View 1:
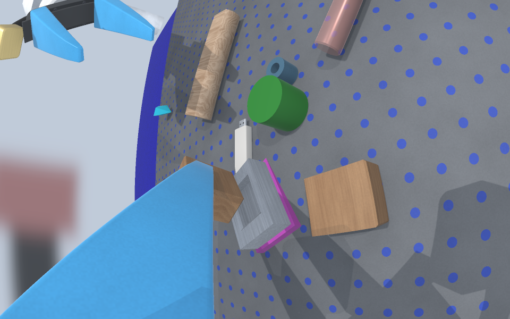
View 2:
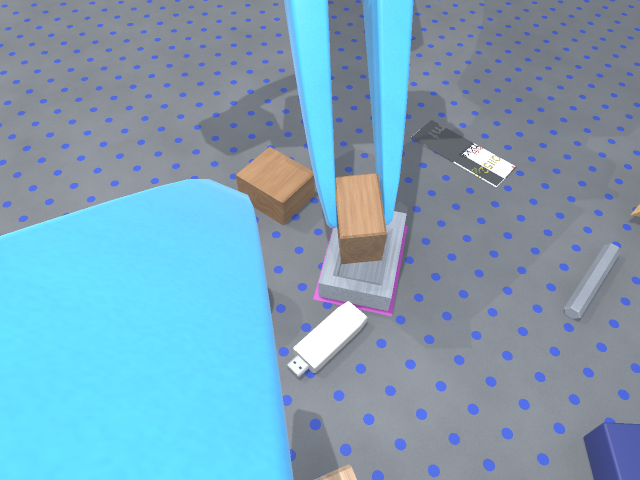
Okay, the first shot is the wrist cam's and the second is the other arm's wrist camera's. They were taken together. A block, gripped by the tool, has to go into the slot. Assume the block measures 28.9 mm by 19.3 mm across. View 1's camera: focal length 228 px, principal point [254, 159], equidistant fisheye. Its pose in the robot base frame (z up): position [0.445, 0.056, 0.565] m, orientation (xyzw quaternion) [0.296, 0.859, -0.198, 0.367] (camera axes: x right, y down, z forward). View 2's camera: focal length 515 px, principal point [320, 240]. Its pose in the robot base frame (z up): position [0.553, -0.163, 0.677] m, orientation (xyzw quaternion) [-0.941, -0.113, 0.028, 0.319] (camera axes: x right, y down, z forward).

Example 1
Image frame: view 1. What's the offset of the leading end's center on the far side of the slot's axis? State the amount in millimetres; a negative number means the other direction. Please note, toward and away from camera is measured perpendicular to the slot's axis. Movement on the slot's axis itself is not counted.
-4.0

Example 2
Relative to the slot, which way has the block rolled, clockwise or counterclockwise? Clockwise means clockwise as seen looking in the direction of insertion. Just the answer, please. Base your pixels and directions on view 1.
Counterclockwise

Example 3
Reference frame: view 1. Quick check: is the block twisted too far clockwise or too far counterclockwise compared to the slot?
counterclockwise

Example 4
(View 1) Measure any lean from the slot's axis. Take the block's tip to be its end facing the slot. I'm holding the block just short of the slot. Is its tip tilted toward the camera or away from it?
Toward the camera.

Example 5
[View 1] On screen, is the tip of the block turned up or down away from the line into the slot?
down

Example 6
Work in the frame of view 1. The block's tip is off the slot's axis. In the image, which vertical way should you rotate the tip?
Up
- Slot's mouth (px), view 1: [243, 200]
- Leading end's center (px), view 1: [231, 197]
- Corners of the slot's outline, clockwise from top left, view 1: [245, 173], [258, 211], [240, 227], [230, 191]
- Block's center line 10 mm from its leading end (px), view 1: [216, 192]
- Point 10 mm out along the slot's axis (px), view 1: [230, 198]
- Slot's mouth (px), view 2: [363, 251]
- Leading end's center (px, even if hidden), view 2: [357, 234]
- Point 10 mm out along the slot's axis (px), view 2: [365, 240]
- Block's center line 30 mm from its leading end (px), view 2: [359, 208]
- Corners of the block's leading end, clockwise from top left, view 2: [336, 210], [372, 207], [379, 259], [342, 263]
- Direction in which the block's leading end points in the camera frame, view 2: [0.05, 0.36, 0.93]
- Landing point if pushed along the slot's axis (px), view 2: [356, 247]
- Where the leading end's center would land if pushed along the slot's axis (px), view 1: [246, 198]
